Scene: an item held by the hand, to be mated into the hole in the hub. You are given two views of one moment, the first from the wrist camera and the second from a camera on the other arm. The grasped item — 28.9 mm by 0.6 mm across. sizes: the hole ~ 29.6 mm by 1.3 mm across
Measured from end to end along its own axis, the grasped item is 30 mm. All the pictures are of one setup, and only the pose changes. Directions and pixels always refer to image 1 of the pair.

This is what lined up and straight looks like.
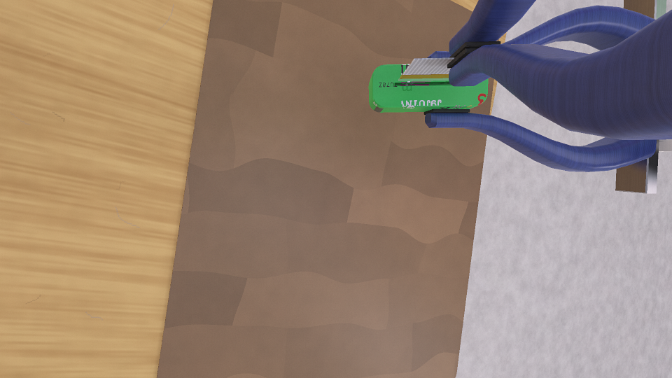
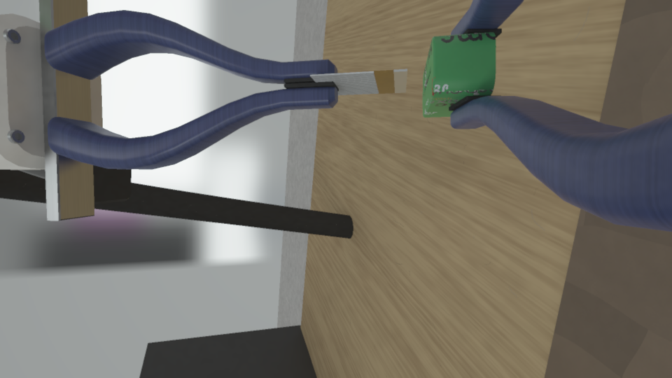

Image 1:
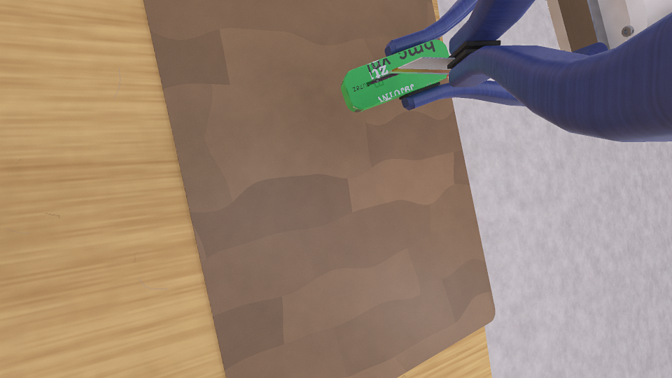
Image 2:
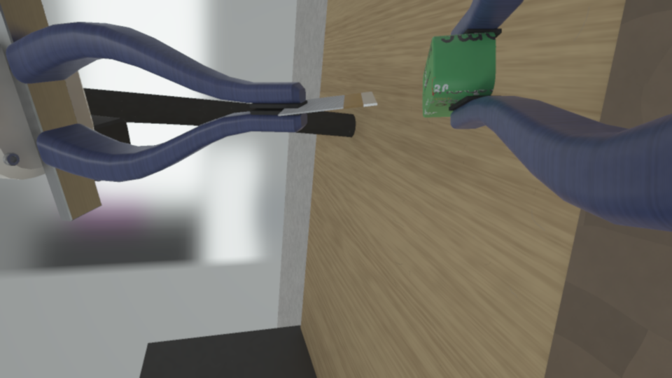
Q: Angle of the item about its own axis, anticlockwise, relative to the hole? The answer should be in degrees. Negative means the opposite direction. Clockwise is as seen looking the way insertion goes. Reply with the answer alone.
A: -20
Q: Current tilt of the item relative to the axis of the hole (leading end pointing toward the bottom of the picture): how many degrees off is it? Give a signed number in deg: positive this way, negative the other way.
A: -3
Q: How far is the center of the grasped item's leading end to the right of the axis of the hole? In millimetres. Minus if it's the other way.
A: 5.6
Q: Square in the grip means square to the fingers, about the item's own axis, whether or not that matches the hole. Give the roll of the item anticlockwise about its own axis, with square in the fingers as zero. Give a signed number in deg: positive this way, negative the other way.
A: 1
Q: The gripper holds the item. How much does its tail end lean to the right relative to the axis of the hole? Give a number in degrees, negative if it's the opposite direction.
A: 7
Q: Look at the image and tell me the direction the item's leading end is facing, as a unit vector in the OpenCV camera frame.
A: [-0.19, -0.16, 0.97]

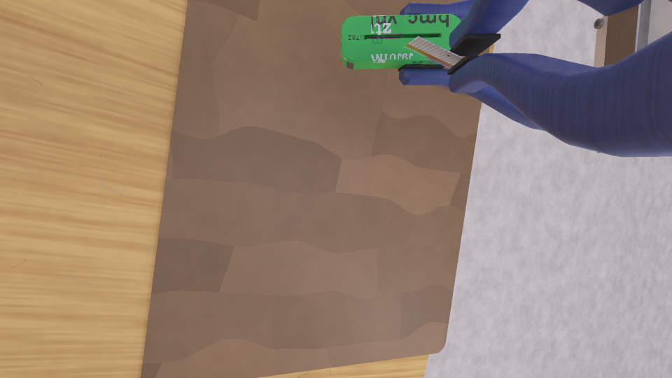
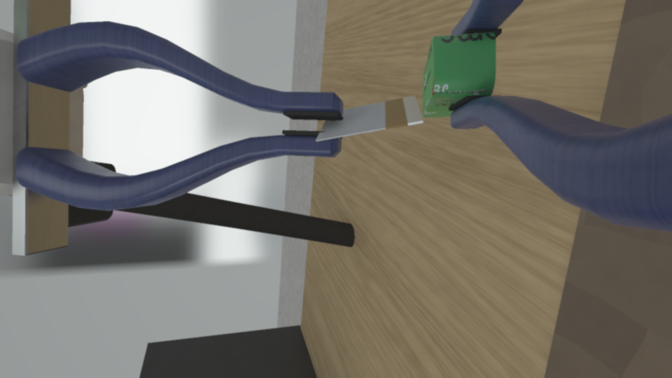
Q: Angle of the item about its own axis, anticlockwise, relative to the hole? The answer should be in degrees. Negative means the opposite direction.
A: -25
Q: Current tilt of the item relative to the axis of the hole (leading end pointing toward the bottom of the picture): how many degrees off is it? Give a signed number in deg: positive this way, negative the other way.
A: -8
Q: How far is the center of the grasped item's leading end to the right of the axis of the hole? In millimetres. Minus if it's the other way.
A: 13.4
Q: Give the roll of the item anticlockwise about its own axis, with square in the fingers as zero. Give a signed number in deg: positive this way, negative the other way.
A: -25
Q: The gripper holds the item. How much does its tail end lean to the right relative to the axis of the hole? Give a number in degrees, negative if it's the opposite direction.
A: -1
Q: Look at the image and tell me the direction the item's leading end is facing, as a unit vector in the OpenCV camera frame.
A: [0.04, -0.28, 0.96]

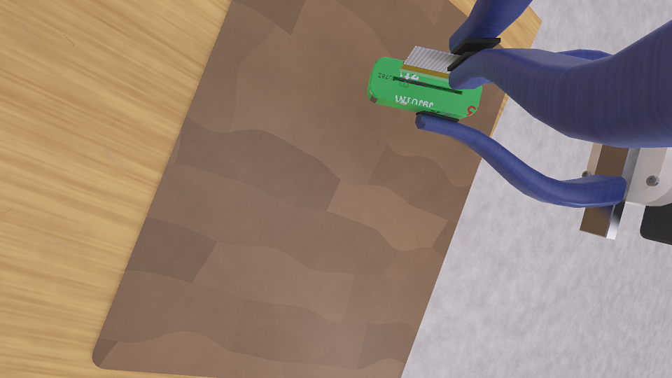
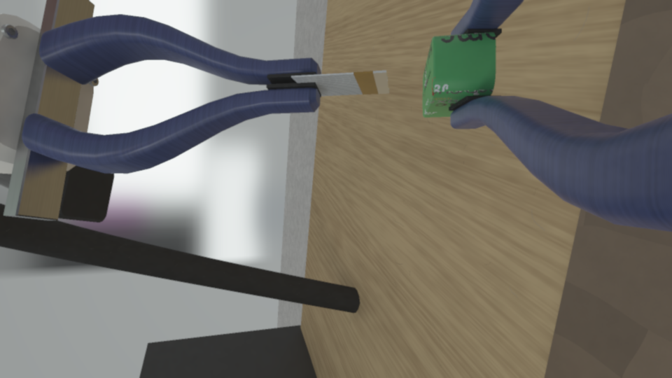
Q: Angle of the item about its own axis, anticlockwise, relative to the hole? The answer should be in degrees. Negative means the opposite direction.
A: 0
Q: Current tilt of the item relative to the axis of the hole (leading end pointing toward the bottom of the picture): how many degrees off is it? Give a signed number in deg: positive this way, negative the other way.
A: 0
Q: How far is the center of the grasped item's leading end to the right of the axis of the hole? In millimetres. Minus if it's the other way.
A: 0.0
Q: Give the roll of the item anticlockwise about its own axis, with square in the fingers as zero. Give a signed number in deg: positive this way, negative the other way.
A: -13
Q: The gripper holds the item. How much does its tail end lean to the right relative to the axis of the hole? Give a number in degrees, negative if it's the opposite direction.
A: 0
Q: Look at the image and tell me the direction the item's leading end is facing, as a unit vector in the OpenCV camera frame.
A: [0.01, -0.08, 1.00]
